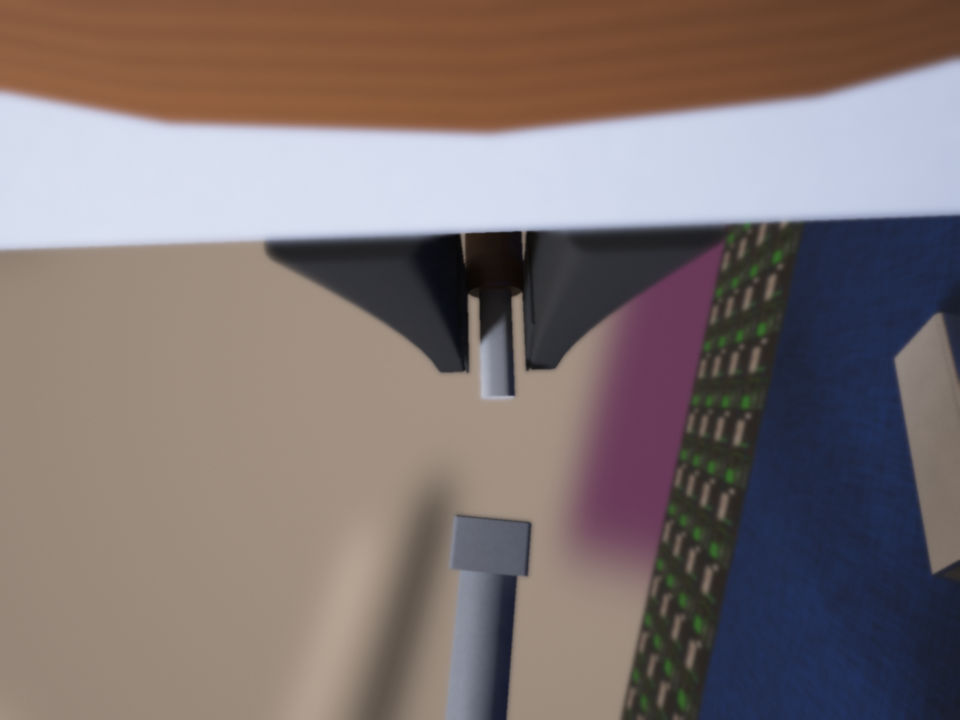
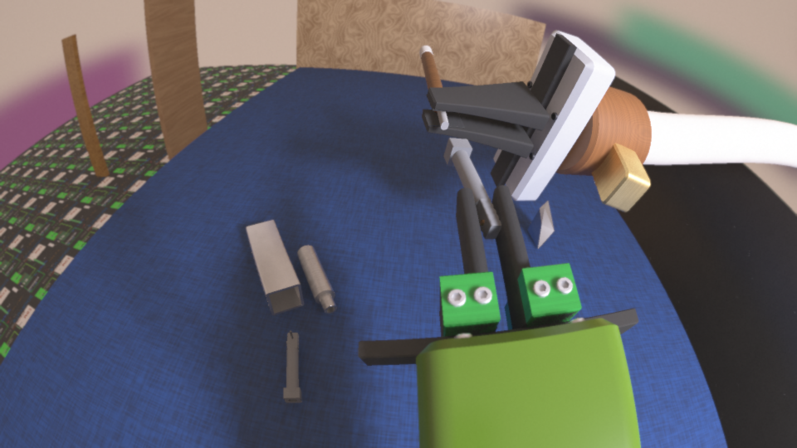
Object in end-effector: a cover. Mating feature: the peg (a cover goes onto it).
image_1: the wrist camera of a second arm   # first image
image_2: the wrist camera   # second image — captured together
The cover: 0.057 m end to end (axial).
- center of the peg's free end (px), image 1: (498, 397)
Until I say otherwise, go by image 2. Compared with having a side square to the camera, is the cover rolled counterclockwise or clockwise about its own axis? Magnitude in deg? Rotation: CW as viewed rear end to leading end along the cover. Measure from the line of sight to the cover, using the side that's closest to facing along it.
clockwise, 35°
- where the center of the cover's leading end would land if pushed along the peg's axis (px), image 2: (449, 124)
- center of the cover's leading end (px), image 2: (455, 147)
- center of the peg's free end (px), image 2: (444, 125)
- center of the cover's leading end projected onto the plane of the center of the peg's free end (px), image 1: (489, 395)
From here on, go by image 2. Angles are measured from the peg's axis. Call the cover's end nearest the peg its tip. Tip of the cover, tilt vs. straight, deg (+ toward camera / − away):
-4°
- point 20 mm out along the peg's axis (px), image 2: (450, 149)
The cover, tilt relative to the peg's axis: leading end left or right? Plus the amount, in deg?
left, 7°
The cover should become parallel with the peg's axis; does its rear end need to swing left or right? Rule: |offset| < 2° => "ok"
left
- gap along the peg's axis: 19.9 mm
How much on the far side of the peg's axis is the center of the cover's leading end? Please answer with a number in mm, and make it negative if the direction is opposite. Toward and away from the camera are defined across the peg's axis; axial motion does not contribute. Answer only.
-0.3
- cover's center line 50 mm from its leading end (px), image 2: (488, 219)
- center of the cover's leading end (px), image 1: (493, 519)
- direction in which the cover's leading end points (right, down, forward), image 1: [0.09, -0.95, 0.28]
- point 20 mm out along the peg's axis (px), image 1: (502, 519)
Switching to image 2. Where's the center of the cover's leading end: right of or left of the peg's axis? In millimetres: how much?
right, 2.7 mm
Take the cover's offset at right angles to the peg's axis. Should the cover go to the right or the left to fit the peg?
It should go to the left.
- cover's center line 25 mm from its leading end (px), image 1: (478, 691)
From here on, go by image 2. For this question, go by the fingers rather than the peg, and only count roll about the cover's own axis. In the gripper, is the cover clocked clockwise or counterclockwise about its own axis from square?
clockwise
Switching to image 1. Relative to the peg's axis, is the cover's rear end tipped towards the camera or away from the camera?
towards
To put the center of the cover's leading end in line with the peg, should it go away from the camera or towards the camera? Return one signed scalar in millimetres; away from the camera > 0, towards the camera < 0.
2.3
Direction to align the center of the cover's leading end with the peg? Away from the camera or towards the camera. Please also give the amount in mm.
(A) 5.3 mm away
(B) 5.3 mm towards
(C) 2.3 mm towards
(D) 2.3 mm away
D
